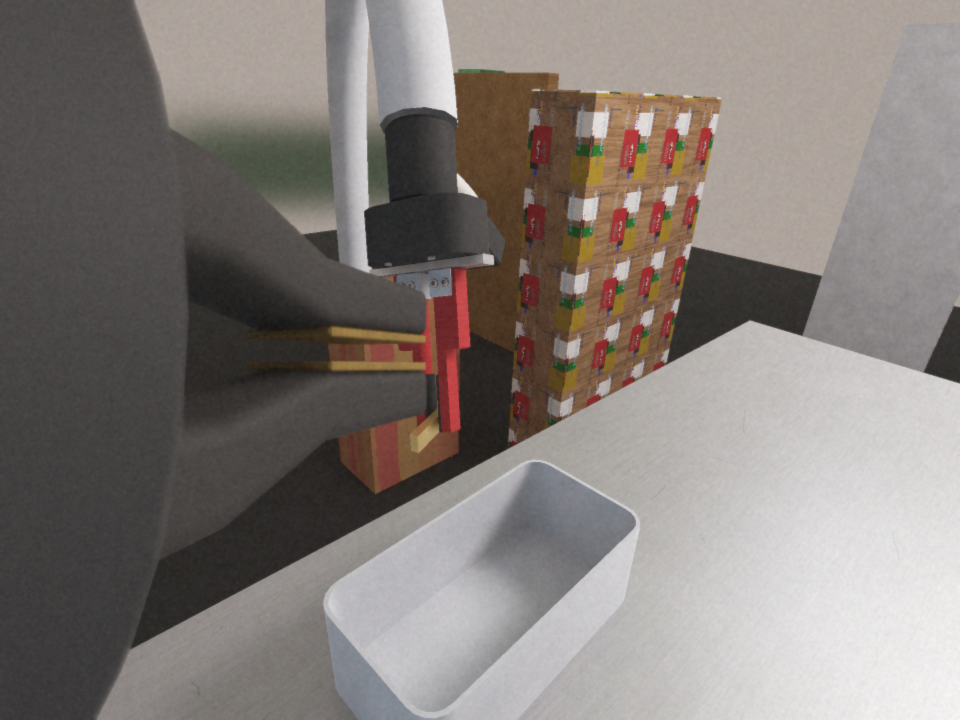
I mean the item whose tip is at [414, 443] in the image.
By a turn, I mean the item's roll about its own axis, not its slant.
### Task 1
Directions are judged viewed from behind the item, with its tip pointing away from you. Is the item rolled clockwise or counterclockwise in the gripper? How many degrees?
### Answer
counterclockwise, 16°

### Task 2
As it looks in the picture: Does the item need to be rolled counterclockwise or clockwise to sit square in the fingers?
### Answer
counterclockwise

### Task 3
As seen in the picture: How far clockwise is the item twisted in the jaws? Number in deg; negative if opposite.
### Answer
16

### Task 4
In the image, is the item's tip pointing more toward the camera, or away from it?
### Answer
toward
